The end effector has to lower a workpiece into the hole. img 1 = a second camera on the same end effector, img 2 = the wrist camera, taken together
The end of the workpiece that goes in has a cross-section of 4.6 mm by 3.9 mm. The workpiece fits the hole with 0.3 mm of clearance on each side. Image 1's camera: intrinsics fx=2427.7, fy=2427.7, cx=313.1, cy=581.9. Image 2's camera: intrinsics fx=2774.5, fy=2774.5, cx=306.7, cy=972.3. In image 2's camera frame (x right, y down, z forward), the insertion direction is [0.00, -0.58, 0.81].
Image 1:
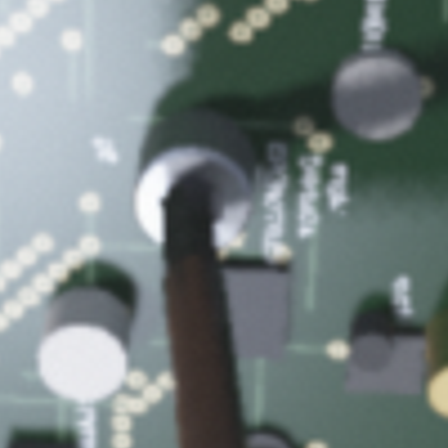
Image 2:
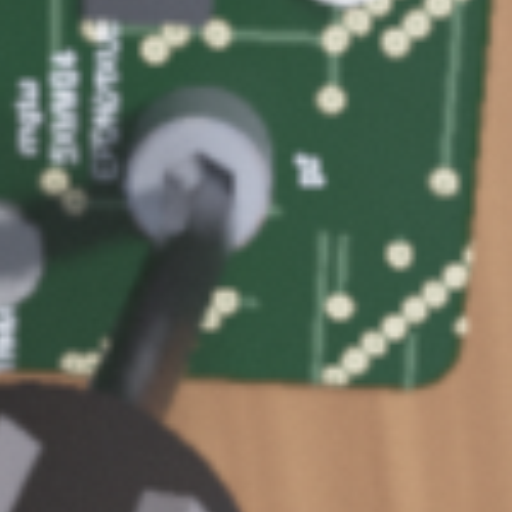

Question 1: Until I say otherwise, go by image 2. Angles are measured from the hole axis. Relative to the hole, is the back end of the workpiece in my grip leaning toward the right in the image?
No
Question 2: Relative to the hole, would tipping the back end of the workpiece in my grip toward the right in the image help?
Yes
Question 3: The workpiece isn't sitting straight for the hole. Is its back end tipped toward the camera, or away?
Toward
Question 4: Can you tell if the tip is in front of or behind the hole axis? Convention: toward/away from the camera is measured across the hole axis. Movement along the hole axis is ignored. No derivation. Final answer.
behind
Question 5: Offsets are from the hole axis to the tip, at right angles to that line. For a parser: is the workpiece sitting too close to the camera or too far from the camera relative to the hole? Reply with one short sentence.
It is too far from the camera.
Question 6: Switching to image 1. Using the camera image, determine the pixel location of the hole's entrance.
(193, 204)
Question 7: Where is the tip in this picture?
(184, 206)
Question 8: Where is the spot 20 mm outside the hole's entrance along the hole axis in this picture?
(181, 352)
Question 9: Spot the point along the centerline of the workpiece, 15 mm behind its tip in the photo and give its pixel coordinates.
(198, 324)
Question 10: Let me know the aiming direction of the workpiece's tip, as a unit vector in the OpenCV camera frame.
[-0.10, -0.66, 0.75]
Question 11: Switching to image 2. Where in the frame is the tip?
(206, 215)
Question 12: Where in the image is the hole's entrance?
(197, 191)
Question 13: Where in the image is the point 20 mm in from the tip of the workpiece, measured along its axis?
(157, 329)
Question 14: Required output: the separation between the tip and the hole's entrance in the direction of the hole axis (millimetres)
2
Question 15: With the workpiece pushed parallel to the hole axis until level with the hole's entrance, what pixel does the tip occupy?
(206, 205)
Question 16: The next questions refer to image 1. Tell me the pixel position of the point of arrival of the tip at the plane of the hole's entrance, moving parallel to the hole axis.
(185, 194)
